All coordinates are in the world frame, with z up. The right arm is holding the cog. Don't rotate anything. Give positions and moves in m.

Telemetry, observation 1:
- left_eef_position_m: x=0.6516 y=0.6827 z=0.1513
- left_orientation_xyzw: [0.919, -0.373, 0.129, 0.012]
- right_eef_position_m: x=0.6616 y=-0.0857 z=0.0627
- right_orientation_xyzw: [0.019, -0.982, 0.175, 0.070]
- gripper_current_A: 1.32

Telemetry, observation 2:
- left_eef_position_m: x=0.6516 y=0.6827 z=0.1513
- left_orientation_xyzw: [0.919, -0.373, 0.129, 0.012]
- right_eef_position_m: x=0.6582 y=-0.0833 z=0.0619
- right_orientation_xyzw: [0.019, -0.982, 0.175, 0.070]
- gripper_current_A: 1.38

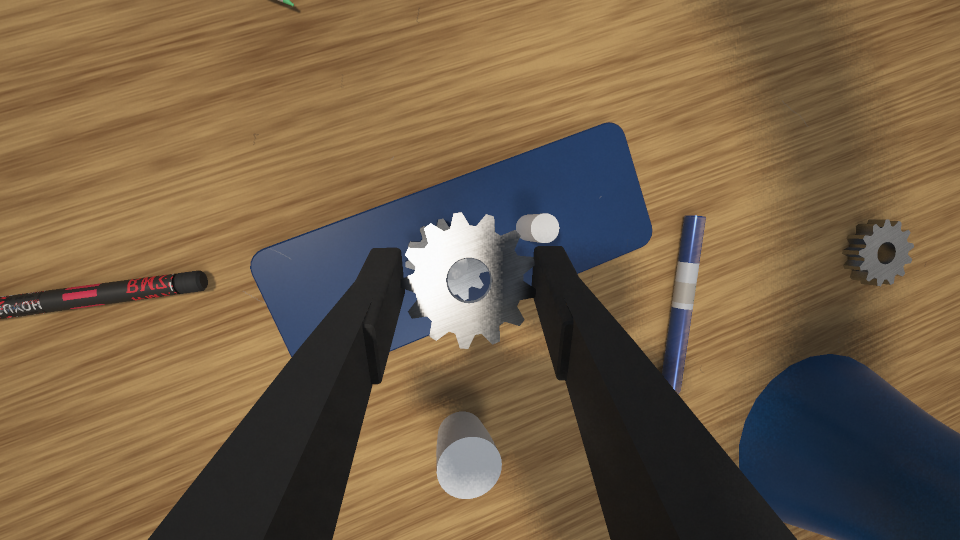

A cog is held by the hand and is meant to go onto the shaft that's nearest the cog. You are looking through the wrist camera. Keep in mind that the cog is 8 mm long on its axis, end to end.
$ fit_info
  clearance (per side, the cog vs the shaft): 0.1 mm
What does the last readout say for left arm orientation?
[0.919, -0.373, 0.129, 0.012]
